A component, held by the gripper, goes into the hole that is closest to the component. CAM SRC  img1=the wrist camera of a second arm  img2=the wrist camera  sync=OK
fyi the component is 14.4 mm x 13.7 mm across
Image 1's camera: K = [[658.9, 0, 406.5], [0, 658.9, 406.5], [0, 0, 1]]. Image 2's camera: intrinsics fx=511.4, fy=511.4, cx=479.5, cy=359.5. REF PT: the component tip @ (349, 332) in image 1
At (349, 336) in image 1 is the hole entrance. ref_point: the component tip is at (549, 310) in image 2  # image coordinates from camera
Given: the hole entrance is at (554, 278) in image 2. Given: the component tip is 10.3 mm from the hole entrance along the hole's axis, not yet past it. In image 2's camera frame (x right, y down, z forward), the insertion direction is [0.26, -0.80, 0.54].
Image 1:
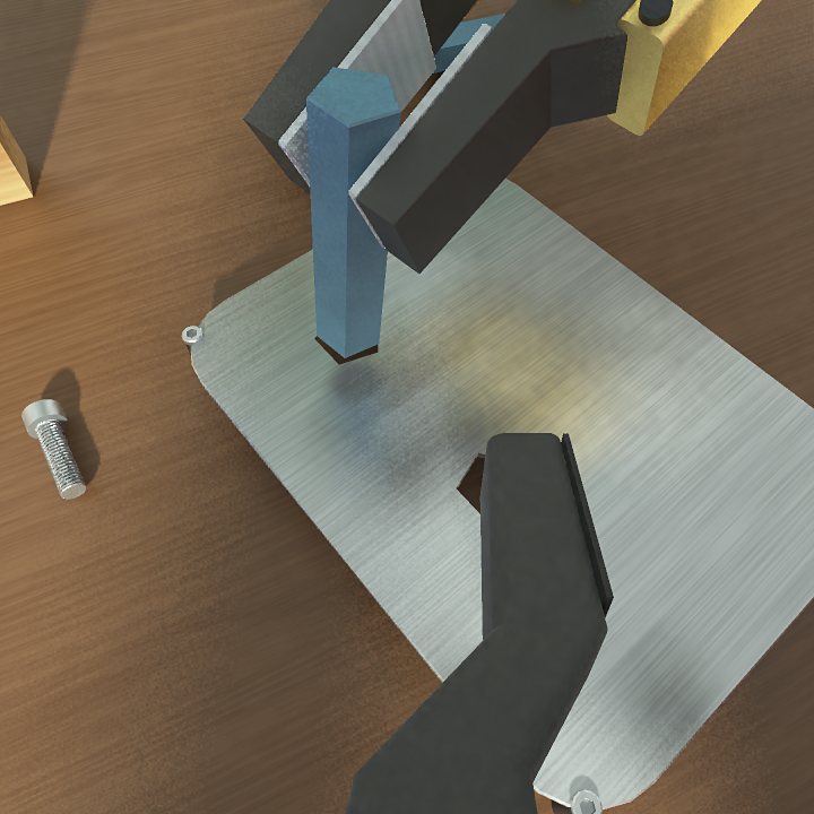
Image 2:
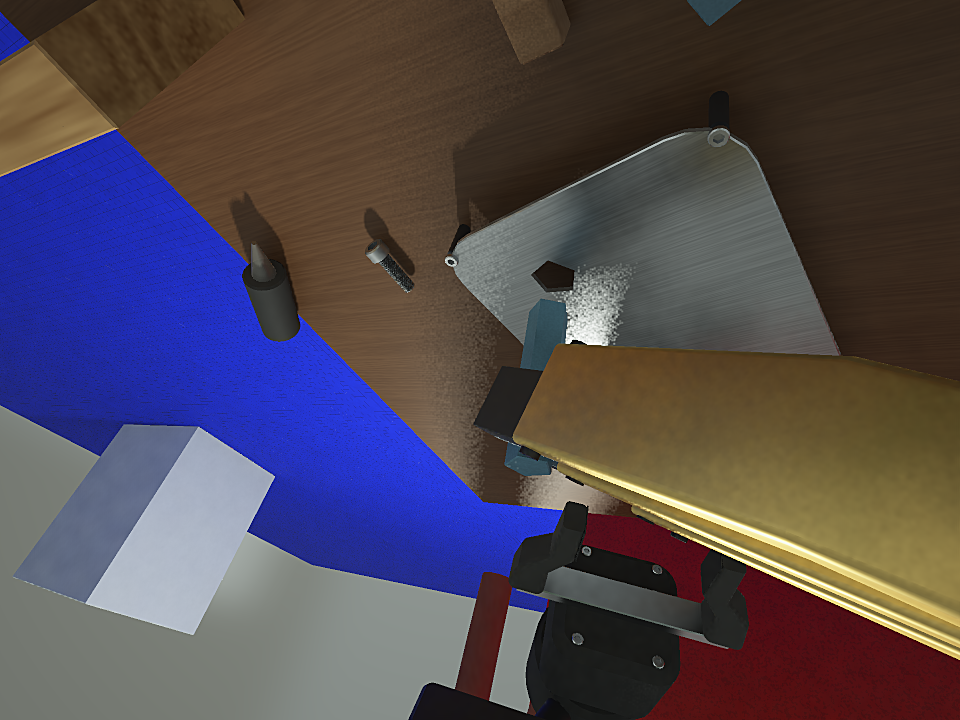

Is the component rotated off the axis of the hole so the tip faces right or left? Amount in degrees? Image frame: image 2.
Left, 5 degrees
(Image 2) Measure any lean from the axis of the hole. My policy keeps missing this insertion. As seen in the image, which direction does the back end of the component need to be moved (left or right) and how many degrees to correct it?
Left, 5 degrees
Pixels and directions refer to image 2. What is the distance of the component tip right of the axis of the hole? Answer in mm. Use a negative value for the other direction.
1
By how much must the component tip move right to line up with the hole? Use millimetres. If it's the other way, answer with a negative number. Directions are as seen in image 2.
-1
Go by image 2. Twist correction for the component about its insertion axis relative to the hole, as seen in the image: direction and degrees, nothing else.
clockwise 9°
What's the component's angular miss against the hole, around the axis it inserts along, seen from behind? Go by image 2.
9 degrees counterclockwise
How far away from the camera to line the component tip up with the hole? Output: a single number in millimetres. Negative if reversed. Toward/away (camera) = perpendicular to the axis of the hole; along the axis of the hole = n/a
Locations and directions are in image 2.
-6
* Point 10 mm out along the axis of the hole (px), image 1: (346, 311)
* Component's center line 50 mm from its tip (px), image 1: (354, 154)
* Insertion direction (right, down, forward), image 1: [-0.01, 0.51, 0.86]
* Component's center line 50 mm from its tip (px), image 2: (533, 434)
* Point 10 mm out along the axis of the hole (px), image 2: (549, 298)
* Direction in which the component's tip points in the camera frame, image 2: [0.18, -0.82, 0.55]
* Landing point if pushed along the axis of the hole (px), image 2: (554, 290)
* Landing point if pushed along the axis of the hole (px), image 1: (352, 357)
